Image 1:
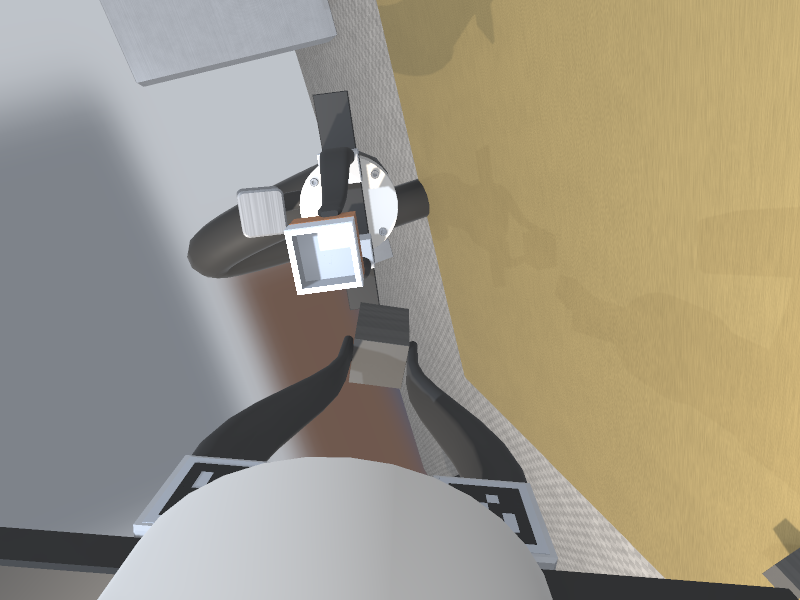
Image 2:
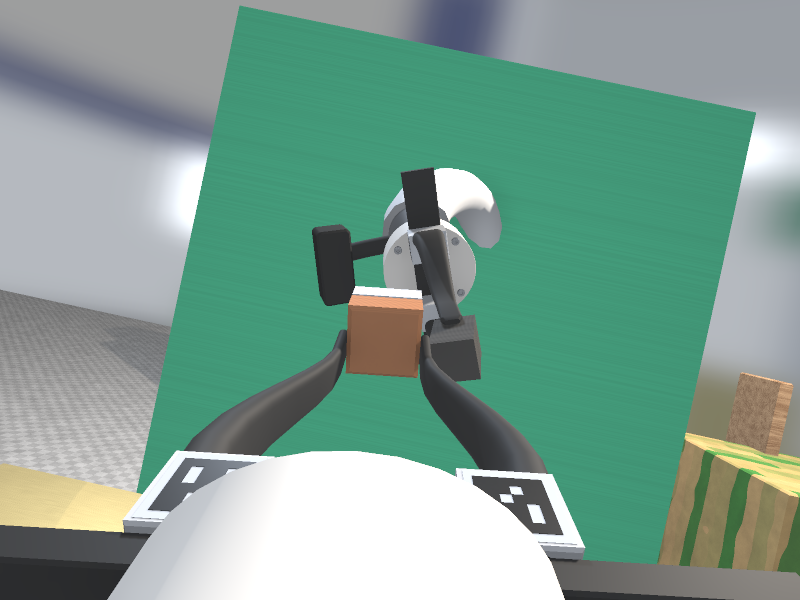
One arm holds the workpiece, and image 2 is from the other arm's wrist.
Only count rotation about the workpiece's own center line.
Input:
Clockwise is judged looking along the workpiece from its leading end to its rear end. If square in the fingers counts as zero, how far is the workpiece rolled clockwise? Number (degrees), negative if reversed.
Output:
-4.2

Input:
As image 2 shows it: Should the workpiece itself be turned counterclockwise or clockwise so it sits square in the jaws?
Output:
clockwise

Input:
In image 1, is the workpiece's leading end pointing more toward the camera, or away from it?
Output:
away
